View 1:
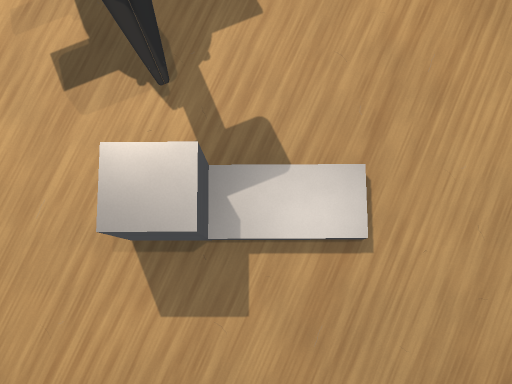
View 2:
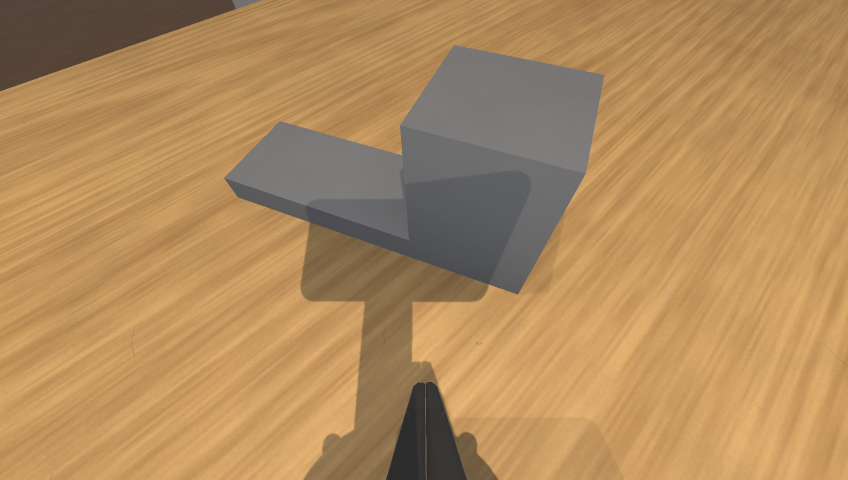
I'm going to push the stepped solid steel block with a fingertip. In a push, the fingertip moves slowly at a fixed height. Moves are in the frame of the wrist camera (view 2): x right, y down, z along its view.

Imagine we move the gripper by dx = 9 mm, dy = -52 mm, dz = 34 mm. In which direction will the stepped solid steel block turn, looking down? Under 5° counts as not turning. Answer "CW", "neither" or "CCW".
CCW
